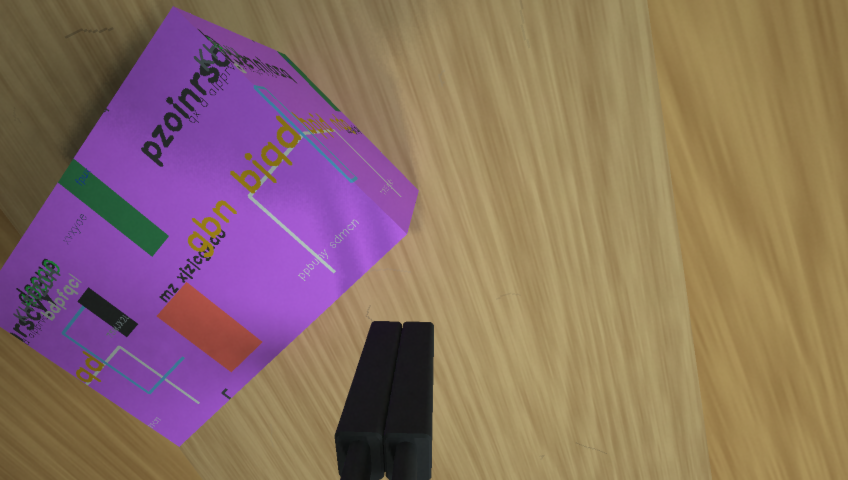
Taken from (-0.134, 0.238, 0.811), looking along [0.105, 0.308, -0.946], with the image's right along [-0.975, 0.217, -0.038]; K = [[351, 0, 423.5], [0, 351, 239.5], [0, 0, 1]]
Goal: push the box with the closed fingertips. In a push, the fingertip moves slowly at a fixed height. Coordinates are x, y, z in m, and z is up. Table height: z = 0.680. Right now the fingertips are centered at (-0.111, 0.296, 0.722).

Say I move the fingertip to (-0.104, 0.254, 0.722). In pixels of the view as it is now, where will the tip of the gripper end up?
(337, 209)

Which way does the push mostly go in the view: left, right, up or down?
up

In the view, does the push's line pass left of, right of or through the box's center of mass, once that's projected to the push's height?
Right of it

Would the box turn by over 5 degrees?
Yes.
